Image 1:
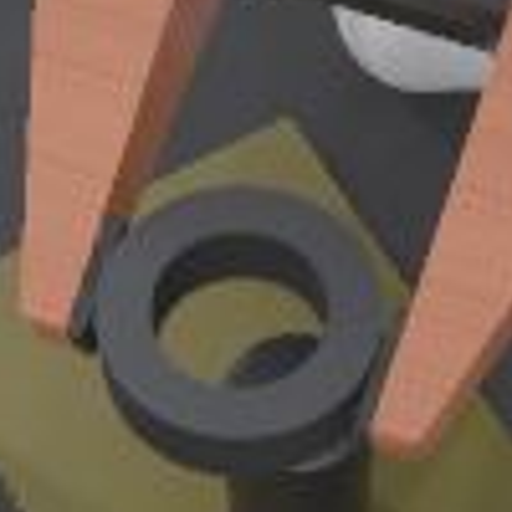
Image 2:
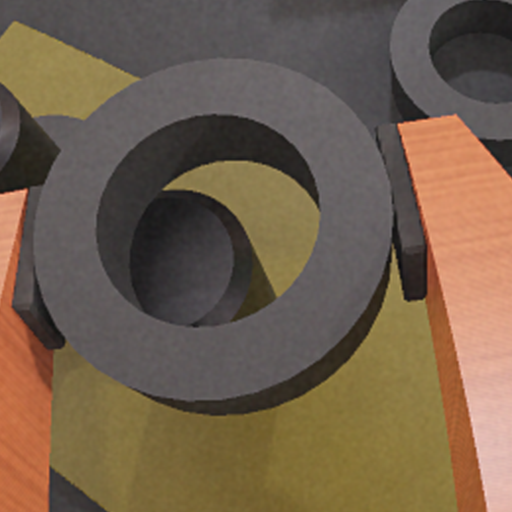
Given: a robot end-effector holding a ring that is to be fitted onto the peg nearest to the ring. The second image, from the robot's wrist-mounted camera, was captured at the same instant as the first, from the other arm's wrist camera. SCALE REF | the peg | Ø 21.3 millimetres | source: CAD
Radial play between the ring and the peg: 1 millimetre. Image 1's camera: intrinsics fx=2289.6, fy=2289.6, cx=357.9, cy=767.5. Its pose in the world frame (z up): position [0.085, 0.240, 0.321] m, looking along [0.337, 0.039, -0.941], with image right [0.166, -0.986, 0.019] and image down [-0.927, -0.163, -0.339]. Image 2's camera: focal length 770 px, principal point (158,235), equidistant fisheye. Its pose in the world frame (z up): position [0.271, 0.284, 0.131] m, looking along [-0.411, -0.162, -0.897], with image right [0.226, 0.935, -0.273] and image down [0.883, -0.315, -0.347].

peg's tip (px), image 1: (297,393)
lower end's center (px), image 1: (242,353)
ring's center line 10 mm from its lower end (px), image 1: (240,314)
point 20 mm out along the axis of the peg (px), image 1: (297,316)
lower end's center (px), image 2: (226,252)
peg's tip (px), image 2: (163,262)
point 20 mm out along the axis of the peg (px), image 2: (109,198)
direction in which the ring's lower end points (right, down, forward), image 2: [0.27, 0.35, 0.90]
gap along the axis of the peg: 4 mm
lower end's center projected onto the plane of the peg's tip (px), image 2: (232,262)
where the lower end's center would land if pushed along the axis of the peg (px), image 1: (243,367)
